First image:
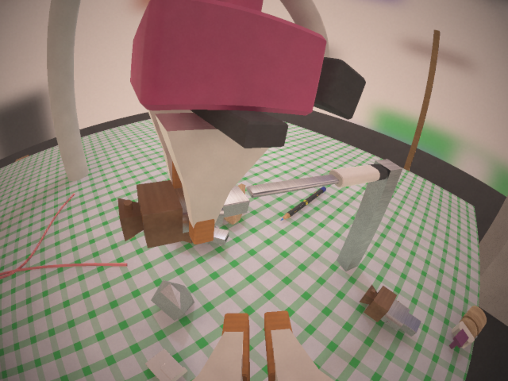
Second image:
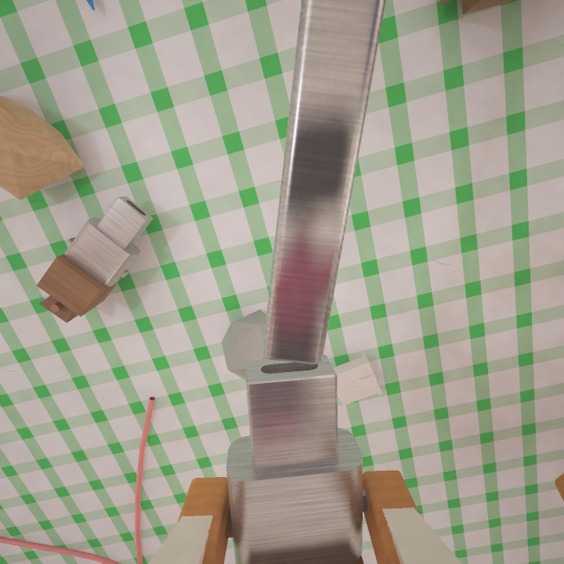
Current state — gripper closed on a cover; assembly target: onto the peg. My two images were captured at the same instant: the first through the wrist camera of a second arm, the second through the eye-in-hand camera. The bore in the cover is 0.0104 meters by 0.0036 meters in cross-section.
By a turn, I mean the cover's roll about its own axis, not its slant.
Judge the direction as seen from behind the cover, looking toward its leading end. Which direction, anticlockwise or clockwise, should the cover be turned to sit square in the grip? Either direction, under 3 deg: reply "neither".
Anticlockwise
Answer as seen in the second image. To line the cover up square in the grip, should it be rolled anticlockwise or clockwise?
Clockwise
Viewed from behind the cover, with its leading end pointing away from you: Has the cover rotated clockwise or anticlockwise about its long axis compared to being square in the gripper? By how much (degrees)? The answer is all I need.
Clockwise, 5.0 deg
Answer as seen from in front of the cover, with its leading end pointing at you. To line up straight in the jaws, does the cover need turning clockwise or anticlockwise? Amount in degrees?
Clockwise, 5.0 deg
